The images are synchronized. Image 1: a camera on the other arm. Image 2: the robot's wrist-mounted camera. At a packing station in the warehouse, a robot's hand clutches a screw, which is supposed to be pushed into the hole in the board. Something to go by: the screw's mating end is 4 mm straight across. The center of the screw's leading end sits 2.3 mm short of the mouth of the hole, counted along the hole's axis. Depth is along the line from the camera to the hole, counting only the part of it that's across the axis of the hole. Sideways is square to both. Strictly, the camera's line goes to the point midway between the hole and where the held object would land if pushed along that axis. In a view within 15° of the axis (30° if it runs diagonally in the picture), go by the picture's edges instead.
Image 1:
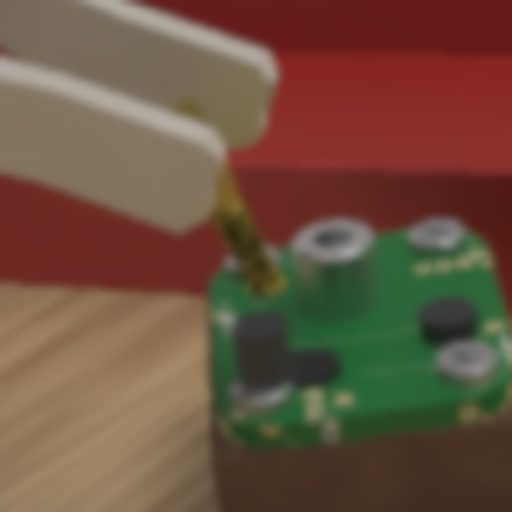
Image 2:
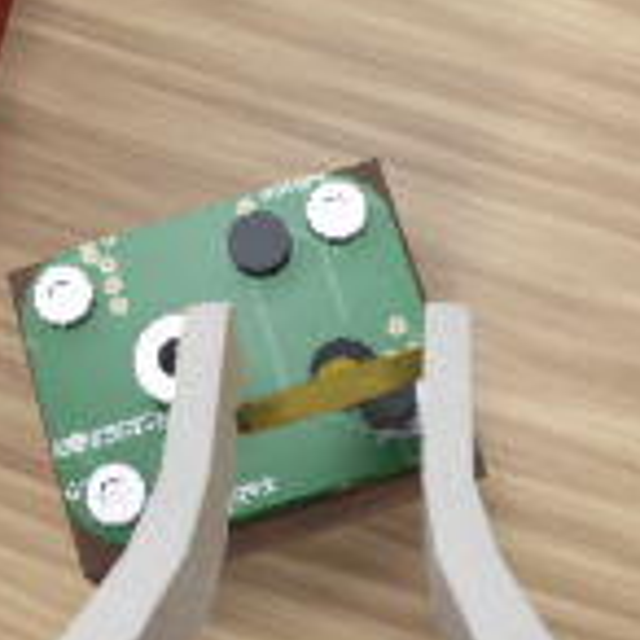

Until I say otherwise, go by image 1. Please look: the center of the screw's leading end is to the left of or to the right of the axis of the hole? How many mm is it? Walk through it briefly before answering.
Tip at (268, 289), hole at (332, 238)
Gap along the axis ≈ 2.3 mm
Pushed straight in, it lands at (271, 308)
Its miss has a component of 70.0 px to the left
Scale that way ≈ 8.96 px/mm
Offset = 70.0 / 8.96 = 7.8 mm
Answer: 7.8 mm left
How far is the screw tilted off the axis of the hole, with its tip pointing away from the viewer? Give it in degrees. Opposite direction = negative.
-7
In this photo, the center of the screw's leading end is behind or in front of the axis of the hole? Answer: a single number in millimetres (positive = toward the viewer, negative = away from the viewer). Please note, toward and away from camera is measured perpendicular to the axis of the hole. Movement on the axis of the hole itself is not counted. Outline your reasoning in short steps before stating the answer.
Image 1: tip at (268, 289), hole at (332, 238)
Image 2: tip at (344, 377), hole at (178, 357)
Let g be the gap along the axis, d the offset away from image 1's camera, and s the offset to the right in image 1
s ≈ -7.8 mm
In image 1 it looks -4.6 mm out along the axis: 0.9 g + 0.45 d + 0.01 s = -4.6
In image 2 it looks 12.4 mm across the axis (right is positive): -0.97 d + 0.25 s = 12.4
Solving: g = 2.4 mm, d = -14.8 mm
Answer: +14.8
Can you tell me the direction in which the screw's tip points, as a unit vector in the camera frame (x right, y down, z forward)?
[0.45, 0.85, 0.28]
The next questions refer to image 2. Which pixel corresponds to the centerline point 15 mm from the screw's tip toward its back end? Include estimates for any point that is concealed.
(331, 390)
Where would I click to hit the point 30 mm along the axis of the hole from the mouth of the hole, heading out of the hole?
(117, 258)
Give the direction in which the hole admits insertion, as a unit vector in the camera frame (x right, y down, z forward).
[0.00, 0.39, 0.92]
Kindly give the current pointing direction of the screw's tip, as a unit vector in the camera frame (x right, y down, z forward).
[0.01, 0.07, 1.00]
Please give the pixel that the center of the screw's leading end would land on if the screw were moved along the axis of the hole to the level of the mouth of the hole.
(345, 382)
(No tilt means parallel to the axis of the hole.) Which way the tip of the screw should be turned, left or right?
It should be turned to the left.
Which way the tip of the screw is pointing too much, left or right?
It points too much to the right.
